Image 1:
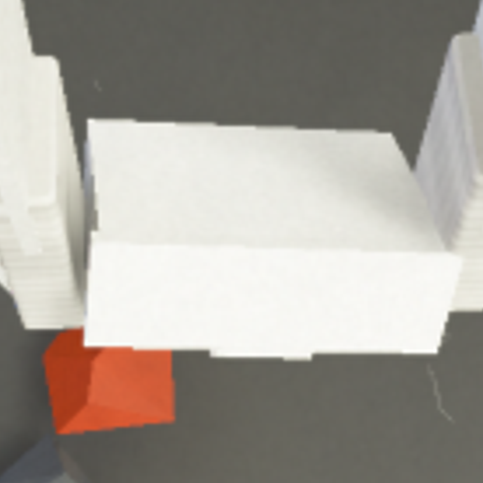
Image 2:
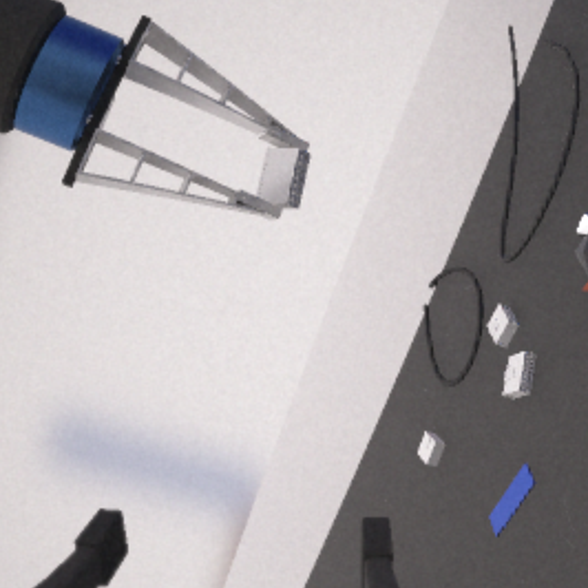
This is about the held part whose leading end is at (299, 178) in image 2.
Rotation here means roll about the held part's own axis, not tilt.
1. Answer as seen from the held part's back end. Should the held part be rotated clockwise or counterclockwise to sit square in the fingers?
Counterclockwise
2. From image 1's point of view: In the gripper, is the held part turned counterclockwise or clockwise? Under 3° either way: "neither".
Clockwise
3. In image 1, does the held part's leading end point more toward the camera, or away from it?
Away
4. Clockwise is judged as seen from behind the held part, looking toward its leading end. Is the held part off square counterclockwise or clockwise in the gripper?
Clockwise
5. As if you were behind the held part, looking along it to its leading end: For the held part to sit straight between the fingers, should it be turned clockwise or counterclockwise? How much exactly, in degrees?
9° counterclockwise
